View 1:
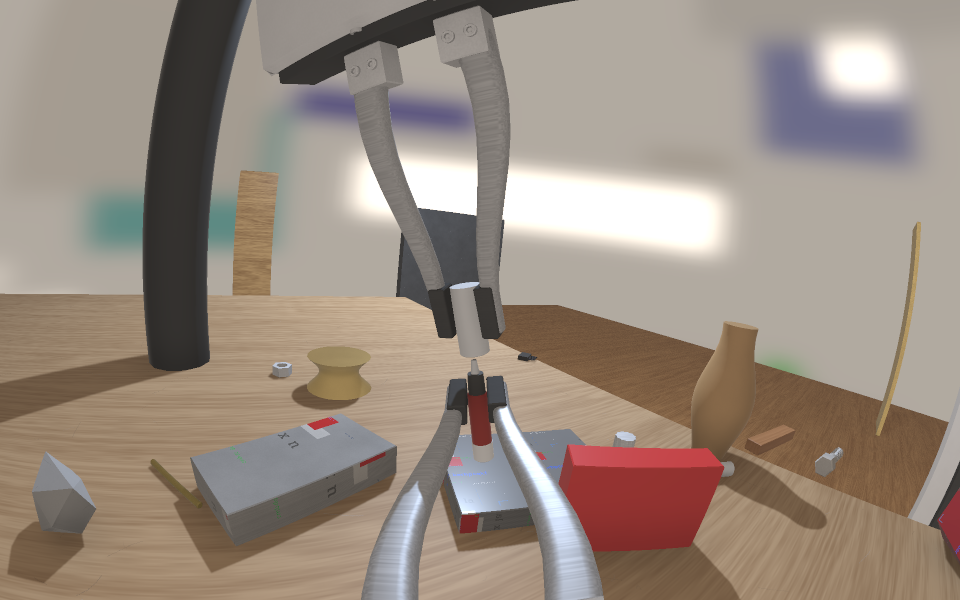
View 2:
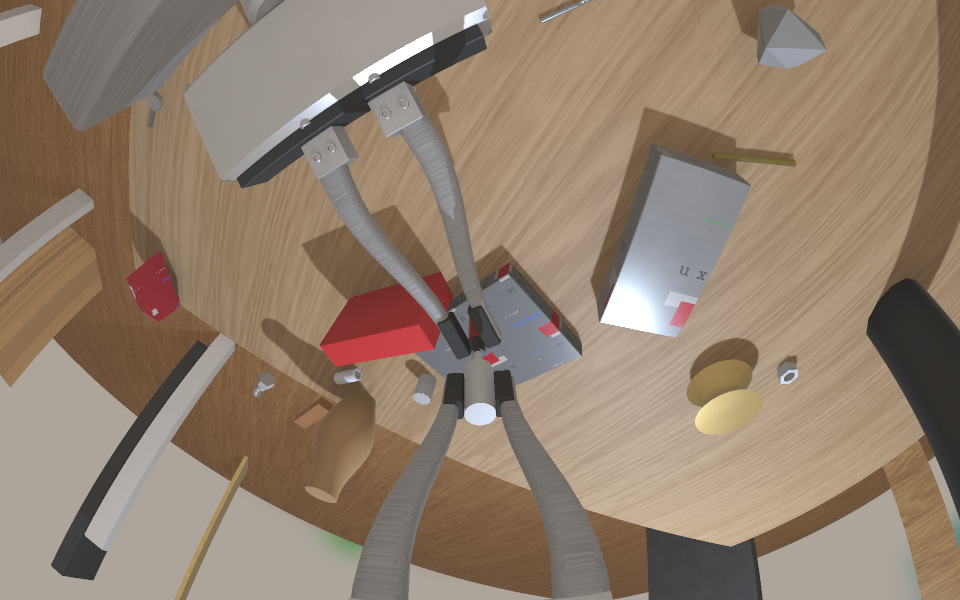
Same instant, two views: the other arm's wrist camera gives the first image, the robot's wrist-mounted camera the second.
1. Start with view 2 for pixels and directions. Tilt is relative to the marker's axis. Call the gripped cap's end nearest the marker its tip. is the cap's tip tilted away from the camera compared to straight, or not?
yes
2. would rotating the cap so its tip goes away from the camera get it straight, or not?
no
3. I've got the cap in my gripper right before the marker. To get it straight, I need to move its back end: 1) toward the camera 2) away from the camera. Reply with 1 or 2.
2
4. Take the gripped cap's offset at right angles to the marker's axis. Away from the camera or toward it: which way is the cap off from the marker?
away
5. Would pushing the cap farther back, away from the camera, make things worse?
Yes
